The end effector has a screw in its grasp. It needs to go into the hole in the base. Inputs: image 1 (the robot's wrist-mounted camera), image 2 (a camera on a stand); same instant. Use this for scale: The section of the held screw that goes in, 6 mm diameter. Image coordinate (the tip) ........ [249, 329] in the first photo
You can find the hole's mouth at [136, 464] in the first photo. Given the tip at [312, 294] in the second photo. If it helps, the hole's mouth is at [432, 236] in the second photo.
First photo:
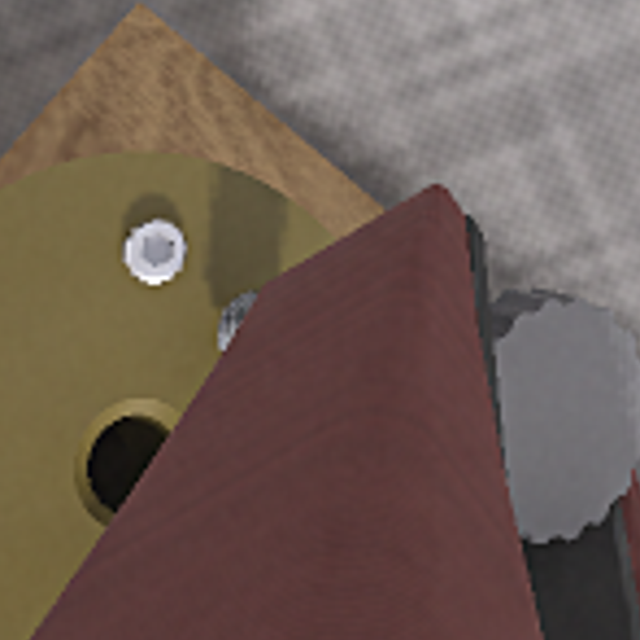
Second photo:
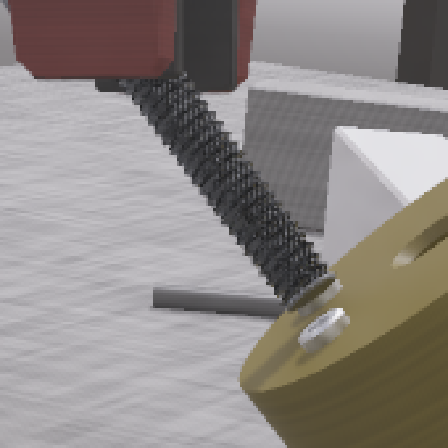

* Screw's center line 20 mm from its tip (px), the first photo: [384, 368]
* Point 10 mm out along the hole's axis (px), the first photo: [159, 463]
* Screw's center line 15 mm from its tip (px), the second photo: [219, 168]
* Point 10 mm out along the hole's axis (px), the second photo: [369, 150]
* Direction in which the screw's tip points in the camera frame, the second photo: [0.59, 0.80, -0.08]
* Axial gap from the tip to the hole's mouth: 2.1 mm
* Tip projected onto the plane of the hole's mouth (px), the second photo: [326, 312]
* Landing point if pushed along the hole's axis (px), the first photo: [243, 331]
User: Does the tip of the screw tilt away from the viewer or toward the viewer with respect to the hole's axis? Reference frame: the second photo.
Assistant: Toward
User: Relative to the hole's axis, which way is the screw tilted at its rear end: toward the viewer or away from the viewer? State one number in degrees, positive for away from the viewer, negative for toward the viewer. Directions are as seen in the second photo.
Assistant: +19.8
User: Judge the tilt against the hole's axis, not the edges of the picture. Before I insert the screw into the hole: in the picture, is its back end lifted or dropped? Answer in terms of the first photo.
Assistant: Dropped
